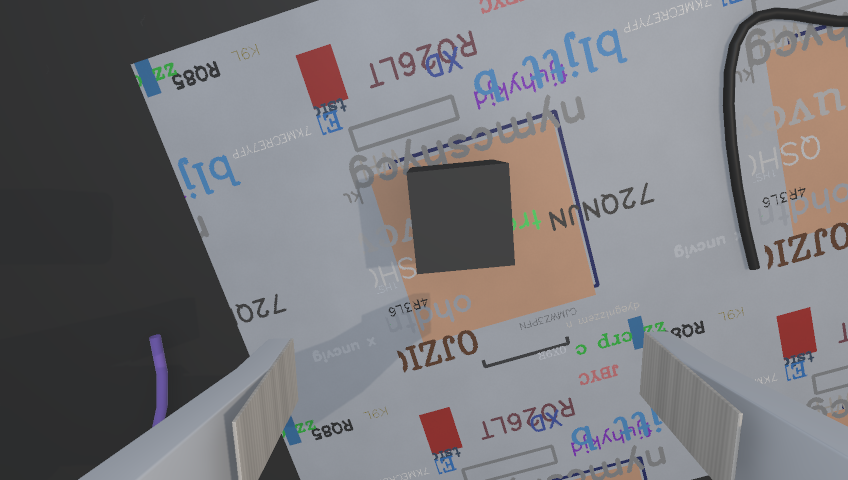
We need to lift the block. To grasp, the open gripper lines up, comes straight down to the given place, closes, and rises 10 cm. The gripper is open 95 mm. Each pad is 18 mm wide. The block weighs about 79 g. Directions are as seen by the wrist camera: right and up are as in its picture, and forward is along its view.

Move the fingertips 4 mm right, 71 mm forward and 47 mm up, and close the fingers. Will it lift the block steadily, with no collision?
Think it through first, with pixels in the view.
Open fingertips: (350, 214) and (573, 210)
Their height above the table: 43 mm
Way in: clear.
The fingers overlap it by 5 mm from their tips.
Width at the pads: 42 mm
Once gripped, the pads press on it head-on.
Weight: about 79 g
Center of mass: (458, 211), 2 mm horizontally from the middle of where it's gripped
The pads can hold that.
Answer: Yes.

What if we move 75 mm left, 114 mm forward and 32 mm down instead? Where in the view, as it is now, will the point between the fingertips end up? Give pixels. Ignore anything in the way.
(302, 368)

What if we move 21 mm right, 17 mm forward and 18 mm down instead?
(531, 411)
